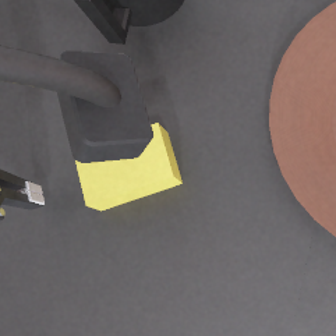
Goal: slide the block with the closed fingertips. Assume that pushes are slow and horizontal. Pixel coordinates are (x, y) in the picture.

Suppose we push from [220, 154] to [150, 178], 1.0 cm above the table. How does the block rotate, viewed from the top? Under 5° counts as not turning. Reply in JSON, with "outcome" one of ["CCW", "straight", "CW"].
{"outcome": "CW"}
